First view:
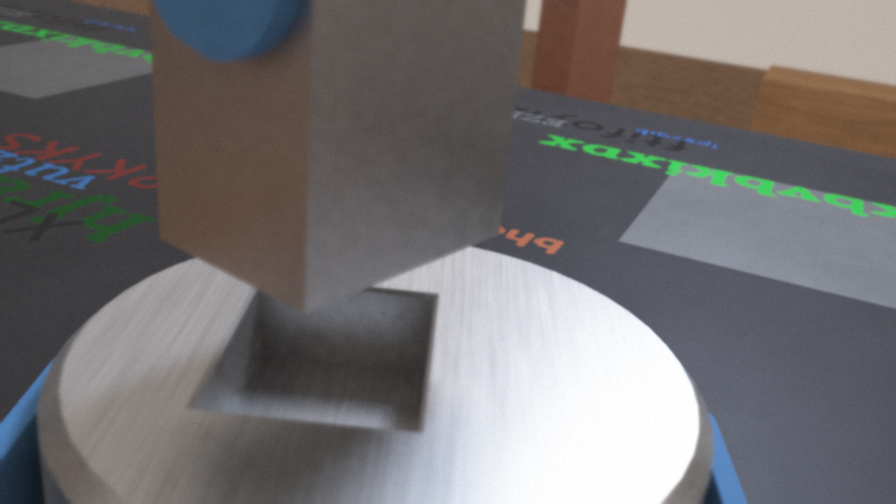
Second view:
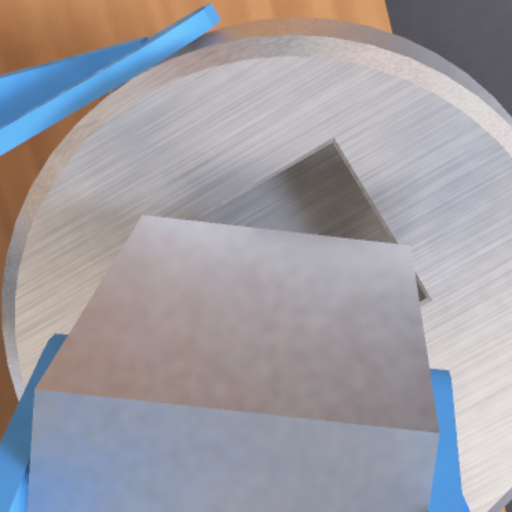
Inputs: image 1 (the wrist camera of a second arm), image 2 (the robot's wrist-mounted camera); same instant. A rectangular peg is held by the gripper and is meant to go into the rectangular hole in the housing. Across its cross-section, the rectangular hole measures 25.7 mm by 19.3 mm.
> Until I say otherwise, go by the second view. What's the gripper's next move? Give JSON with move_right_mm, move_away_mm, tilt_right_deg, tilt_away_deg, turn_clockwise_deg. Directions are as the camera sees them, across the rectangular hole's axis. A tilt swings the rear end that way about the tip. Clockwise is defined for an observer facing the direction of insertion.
{"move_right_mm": -0.2, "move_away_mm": -0.2, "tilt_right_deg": 0, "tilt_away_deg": 1, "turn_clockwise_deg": -37}

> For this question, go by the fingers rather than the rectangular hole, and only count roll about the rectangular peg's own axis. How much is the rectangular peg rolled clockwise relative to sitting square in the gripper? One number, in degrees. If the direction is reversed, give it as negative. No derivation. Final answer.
1

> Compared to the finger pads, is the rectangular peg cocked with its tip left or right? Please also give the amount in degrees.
0 degrees
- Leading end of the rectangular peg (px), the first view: (337, 236)
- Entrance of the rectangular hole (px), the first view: (329, 343)
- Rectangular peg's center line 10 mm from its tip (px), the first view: (341, 132)
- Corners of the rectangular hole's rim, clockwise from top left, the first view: (261, 277), (435, 295), (418, 429), (191, 406)
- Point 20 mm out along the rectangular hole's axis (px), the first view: (338, 147)
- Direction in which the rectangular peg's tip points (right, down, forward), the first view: [-0.09, 0.91, 0.40]
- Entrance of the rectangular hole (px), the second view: (273, 282)
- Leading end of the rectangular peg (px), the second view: (266, 324)
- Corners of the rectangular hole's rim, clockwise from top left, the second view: (119, 265), (332, 143), (426, 299), (218, 414)
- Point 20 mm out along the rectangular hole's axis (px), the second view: (258, 358)
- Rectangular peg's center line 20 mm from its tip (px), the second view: (249, 414)
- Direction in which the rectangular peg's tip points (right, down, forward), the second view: [-0.01, -0.23, 0.97]
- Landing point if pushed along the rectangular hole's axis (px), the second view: (274, 284)
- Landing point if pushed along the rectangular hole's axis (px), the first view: (332, 343)
